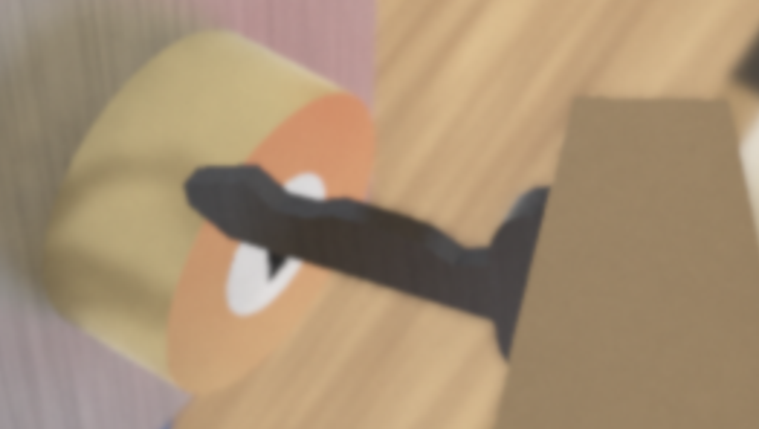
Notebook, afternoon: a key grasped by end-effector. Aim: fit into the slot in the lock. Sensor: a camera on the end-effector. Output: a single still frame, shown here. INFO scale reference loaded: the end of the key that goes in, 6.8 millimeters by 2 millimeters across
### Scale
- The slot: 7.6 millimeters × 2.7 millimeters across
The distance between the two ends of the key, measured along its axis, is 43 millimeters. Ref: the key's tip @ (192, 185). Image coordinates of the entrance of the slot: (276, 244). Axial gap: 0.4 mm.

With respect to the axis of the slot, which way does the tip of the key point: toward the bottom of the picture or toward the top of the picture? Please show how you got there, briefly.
Tip at (192, 185)
20 mm back along its center line: (444, 263)
If it were straight, that would be at (424, 314)
The difference has a component of 53.9 px toward the top of the picture
At about 14.75 px/mm, that's 53.9 / 14.75 = 3.7 mm
Its rear end leans asin(3.7 / 20) = 11° that way, so its tip points toward the bottom of the picture
Answer: Down
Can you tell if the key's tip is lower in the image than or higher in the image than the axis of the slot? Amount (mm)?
Higher, 0.8 mm
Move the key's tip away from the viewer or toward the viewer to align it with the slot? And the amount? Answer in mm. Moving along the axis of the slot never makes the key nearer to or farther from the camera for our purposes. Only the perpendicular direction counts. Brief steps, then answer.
Tip at (192, 185), slot at (276, 244)
Gap along the axis ≈ 0.4 mm
Pushed straight in, it lands at (187, 182)
Its miss has a component of 107.5 px toward the viewer
Scale that way ≈ 5.58 px/mm
Offset = 107.5 / 5.58 = 19.3 mm
Answer: Away, 19.3 mm
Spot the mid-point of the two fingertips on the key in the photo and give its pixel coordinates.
(648, 289)
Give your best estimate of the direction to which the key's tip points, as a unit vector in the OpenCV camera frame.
[-0.93, -0.26, 0.28]
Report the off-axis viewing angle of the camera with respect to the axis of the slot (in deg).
67°
